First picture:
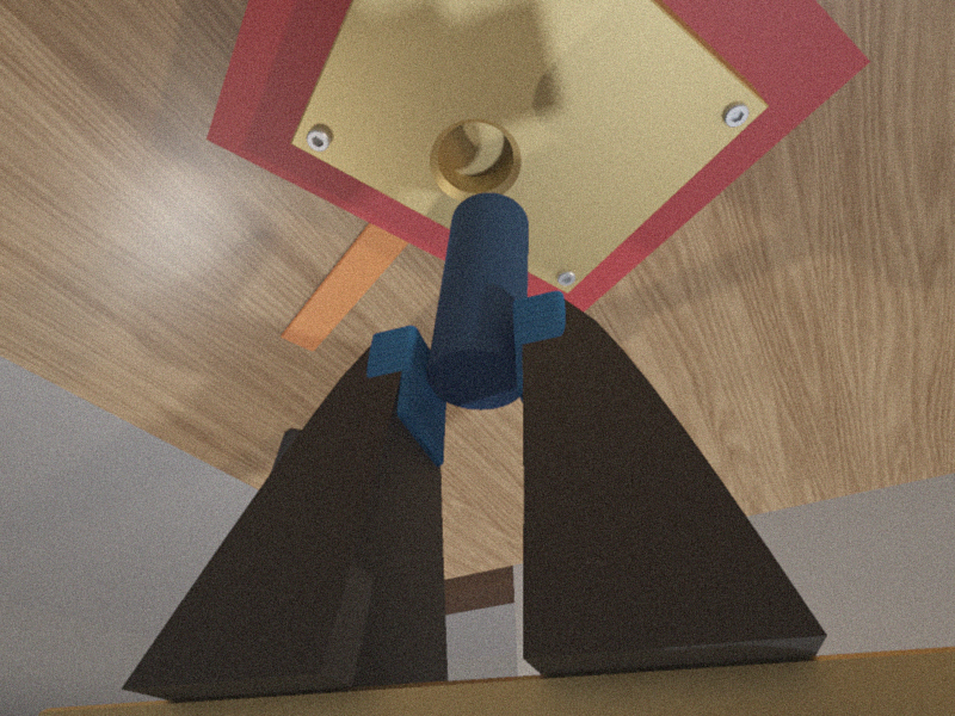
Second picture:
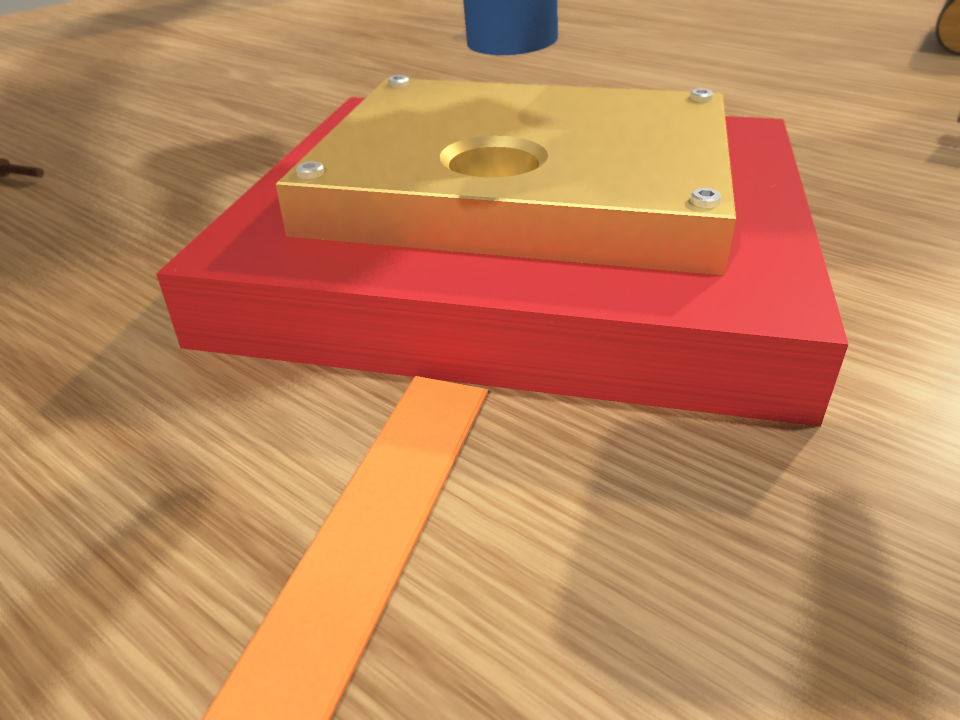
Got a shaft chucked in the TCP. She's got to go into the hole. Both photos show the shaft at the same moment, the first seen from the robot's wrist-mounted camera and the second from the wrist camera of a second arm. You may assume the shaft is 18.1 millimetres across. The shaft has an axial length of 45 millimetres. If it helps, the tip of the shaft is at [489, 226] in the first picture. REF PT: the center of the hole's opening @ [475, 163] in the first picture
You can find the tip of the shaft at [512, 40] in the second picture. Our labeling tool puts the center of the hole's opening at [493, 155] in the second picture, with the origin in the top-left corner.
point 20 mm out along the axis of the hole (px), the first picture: [475, 208]
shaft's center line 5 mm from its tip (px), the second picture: [510, 13]
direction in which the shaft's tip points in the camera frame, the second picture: [0.08, 0.77, 0.64]
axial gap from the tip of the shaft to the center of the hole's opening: 23.9 mm
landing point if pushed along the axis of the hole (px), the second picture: [511, 156]
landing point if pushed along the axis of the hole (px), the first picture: [488, 170]

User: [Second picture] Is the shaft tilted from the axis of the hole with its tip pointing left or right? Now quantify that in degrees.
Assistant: right, 3 degrees

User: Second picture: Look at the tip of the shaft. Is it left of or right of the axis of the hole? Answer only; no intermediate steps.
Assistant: right

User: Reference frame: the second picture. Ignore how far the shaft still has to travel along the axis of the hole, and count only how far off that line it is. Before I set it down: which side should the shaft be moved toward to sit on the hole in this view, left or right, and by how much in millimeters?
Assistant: Left, 3.9 millimeters

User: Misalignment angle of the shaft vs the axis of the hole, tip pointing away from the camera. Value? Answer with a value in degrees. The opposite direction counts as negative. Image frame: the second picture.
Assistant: 3

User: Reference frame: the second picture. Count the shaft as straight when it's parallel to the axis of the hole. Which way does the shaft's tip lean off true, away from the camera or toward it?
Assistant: Away

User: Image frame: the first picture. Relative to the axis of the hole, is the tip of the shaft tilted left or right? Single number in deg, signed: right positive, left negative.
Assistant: 4

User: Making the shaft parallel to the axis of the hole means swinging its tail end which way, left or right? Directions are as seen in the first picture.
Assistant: right
